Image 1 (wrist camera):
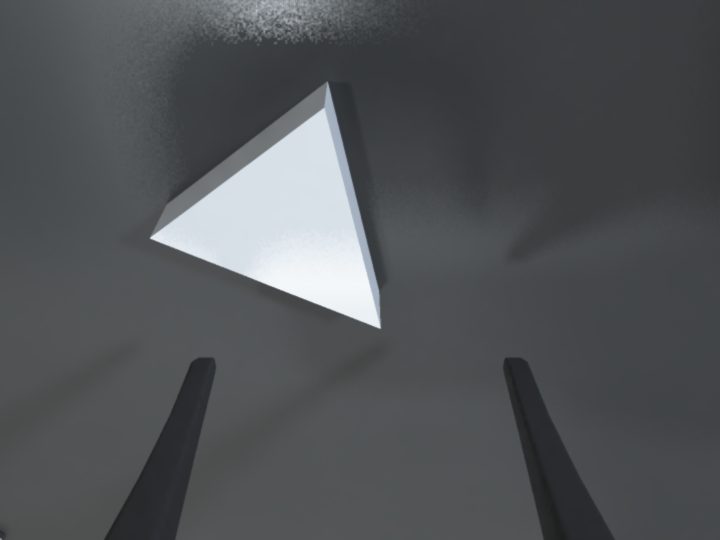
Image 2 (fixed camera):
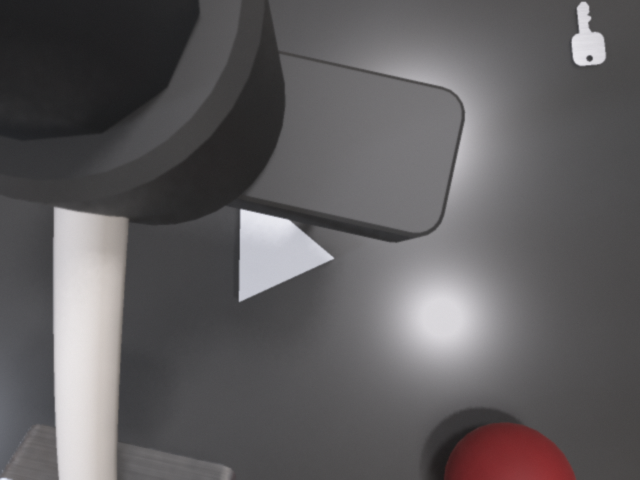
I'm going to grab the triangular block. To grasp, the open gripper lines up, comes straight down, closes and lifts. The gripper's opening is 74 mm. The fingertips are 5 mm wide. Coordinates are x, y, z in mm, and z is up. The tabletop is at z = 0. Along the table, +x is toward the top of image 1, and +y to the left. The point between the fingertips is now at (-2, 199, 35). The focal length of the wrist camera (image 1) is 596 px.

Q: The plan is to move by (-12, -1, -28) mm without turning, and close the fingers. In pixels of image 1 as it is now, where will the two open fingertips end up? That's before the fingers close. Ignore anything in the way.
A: (243, 325) and (485, 325)

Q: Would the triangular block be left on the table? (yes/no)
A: yes
